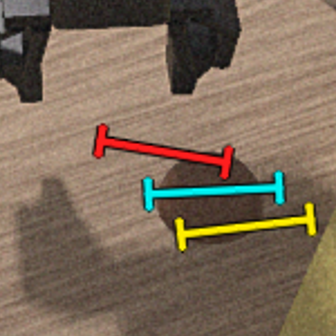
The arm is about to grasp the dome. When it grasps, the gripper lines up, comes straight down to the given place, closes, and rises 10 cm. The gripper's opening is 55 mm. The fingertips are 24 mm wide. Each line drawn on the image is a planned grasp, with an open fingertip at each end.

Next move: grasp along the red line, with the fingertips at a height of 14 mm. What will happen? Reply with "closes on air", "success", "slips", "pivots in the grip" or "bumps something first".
bumps something first
